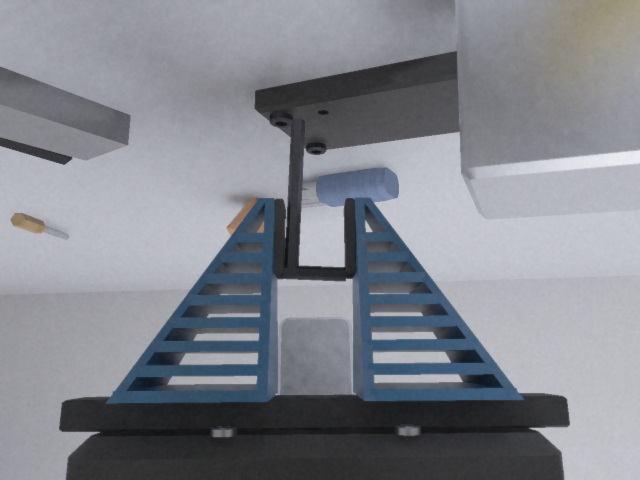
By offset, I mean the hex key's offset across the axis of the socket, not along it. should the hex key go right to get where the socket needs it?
yes

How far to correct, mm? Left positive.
-6.1 mm

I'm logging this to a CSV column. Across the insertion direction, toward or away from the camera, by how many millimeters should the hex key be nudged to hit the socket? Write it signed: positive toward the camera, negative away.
-22.5

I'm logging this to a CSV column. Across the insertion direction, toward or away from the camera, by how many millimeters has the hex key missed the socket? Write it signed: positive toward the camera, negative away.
22.5

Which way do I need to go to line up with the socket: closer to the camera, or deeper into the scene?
Deeper into the scene.

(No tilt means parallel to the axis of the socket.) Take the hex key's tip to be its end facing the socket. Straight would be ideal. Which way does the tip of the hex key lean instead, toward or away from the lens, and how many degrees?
Toward the lens, 4°

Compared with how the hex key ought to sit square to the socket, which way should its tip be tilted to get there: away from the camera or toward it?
Away from the camera

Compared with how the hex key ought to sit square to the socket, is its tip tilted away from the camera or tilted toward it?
Toward it
